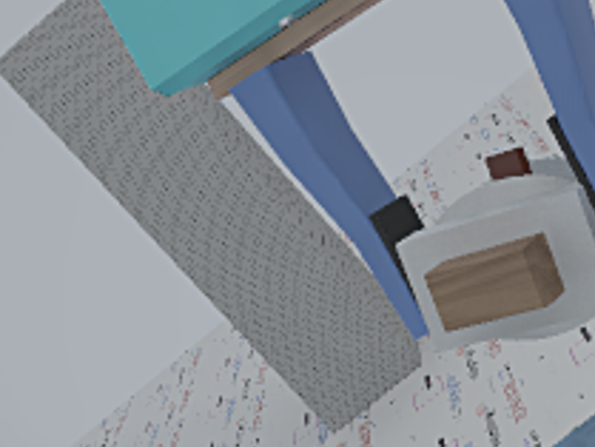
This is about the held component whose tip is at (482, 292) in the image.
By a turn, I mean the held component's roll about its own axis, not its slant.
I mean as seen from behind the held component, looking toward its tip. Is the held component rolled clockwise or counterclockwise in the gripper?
counterclockwise
